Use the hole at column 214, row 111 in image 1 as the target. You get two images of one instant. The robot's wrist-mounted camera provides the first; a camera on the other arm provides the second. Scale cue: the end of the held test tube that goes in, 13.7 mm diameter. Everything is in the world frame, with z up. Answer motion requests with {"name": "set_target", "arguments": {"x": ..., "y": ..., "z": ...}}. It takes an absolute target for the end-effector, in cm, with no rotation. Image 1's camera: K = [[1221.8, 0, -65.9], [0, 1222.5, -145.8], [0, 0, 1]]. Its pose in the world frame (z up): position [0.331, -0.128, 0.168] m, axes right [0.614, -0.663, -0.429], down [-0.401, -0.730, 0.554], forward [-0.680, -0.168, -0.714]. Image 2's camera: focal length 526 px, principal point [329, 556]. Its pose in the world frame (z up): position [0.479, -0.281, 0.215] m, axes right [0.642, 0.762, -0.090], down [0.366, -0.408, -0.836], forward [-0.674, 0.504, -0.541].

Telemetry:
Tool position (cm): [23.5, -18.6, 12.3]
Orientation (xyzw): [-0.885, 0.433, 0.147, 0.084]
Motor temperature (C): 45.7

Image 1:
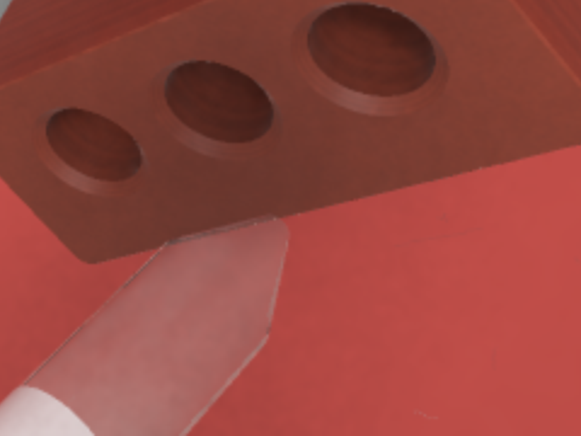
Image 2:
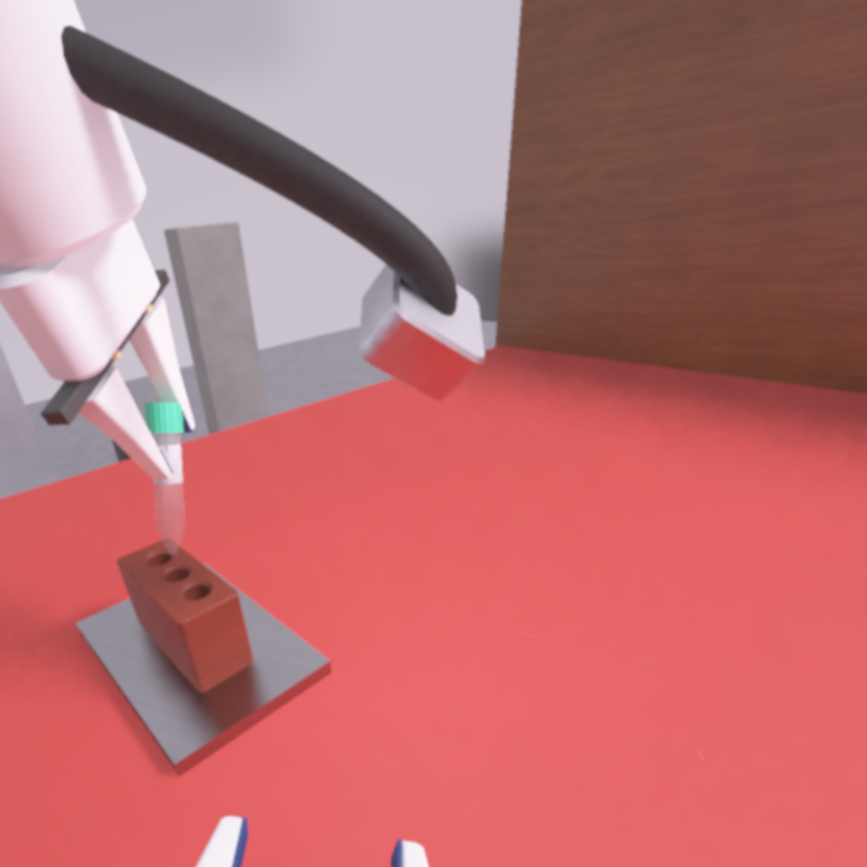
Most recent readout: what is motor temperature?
45.7 C
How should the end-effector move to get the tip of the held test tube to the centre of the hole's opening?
{"name": "set_target", "arguments": {"x": 22.2, "y": -18.3, "z": 10.3}}
